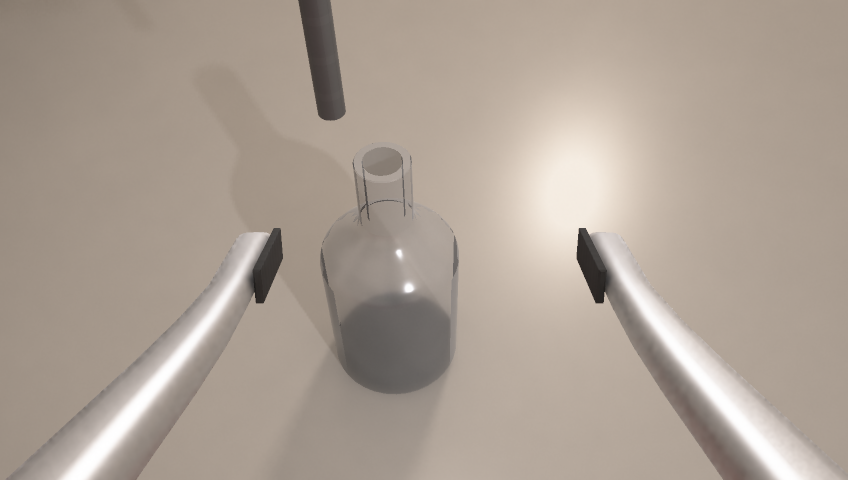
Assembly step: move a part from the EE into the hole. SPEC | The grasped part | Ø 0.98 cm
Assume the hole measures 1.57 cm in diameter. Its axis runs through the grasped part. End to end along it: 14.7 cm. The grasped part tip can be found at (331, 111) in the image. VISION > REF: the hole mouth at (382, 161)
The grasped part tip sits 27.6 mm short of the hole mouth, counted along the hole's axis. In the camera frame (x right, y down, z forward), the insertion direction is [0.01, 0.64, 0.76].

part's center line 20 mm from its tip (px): (324, 63)
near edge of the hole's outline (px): (384, 175)
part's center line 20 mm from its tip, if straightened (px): (325, 65)
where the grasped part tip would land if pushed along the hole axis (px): (339, 167)
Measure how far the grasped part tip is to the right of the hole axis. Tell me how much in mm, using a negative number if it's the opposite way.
-16
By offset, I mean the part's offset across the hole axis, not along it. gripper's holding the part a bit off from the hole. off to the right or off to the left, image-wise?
to the left
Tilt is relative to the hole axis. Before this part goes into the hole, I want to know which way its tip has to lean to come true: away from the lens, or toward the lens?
Away from the lens
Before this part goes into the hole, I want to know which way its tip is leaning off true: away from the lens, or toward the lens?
Toward the lens
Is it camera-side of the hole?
Yes.
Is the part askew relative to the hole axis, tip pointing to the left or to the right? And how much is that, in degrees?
1 degree right
